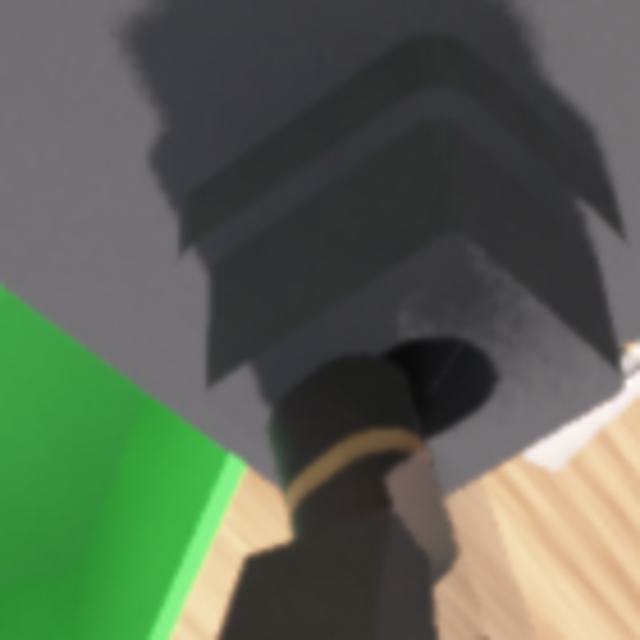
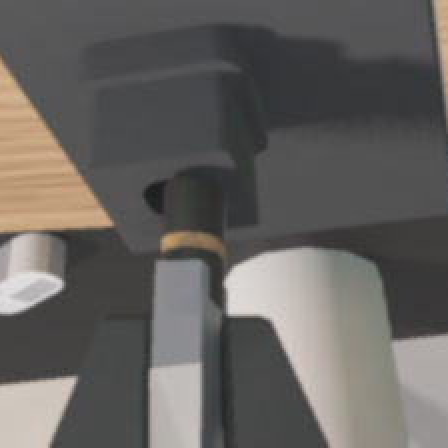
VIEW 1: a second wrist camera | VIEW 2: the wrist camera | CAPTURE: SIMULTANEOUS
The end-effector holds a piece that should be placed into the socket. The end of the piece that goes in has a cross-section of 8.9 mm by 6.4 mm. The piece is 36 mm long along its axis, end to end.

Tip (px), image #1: (336, 403)
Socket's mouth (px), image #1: (416, 392)
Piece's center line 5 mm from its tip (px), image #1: (353, 466)
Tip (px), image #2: (194, 188)
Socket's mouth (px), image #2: (176, 199)
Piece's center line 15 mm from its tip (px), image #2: (192, 328)
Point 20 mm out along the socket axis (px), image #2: (180, 379)
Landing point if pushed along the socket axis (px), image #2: (194, 182)
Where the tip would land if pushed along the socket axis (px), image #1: (336, 393)
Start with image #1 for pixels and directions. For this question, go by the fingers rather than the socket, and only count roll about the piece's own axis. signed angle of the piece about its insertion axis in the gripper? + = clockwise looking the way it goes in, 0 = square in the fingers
-16°
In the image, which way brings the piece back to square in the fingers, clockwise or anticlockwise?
clockwise
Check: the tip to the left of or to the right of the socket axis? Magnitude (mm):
4.7 mm left
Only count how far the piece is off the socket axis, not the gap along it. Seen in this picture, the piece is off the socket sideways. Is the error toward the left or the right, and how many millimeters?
Toward the left, 4.7 mm
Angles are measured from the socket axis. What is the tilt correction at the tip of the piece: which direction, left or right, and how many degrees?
Right, 9°
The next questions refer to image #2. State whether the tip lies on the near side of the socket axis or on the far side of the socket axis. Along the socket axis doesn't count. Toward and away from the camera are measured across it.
Near side
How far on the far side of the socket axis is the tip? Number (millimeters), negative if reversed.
-4.2
